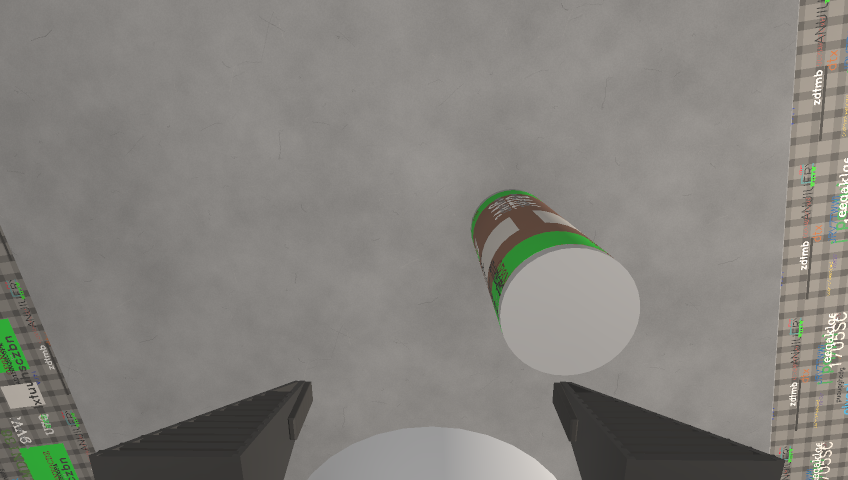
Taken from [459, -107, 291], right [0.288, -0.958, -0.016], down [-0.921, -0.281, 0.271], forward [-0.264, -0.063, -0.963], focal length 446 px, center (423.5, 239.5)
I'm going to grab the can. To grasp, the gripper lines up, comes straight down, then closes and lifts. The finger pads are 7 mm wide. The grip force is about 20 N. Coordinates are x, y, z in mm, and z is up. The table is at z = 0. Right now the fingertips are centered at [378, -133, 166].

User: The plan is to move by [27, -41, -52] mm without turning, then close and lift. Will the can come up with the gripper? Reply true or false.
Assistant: true

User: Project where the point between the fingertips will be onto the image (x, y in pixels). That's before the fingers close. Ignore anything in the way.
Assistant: [543, 290]

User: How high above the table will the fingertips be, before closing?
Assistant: 114 mm
